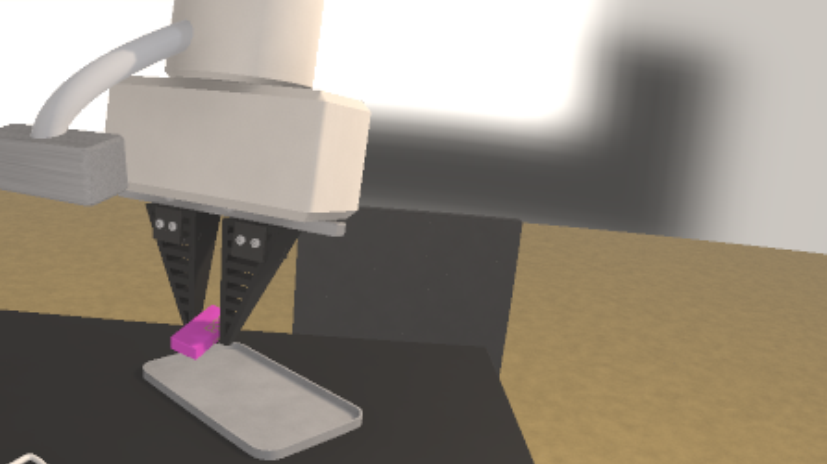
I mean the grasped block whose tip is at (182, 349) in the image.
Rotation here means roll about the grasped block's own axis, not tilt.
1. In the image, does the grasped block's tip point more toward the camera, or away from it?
toward

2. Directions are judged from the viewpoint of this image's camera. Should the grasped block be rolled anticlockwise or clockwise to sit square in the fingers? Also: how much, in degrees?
anticlockwise, 10°
